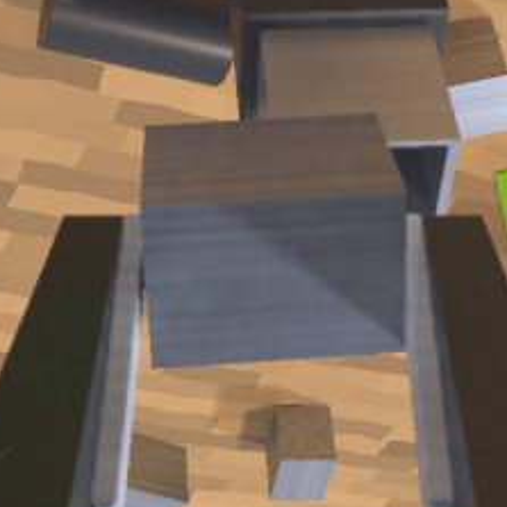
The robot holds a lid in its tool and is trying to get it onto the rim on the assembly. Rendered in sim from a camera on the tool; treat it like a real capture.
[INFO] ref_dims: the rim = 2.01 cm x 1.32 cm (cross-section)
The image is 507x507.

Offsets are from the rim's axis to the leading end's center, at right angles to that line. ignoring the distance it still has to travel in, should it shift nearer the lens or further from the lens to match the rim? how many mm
further from the lens, 5 mm

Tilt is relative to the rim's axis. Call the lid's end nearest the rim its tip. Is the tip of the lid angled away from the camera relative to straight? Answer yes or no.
yes

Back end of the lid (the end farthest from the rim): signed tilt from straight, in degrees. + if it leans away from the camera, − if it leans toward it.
-22.6°

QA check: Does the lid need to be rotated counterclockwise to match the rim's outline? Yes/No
No

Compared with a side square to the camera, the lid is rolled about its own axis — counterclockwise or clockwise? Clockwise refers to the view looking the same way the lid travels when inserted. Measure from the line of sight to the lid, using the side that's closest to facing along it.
Clockwise

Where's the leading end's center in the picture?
(263, 191)

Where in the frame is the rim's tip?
(362, 184)

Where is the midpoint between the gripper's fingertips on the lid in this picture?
(272, 227)

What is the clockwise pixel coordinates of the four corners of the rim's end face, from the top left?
(273, 146), (461, 139), (444, 219), (268, 227)

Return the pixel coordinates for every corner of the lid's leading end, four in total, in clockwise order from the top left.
(145, 124), (375, 111), (375, 254), (155, 268)

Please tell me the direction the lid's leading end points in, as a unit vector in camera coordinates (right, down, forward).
[-0.07, -0.35, 0.93]

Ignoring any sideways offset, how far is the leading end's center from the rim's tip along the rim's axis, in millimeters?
3 mm

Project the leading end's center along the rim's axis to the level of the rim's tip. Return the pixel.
(261, 166)
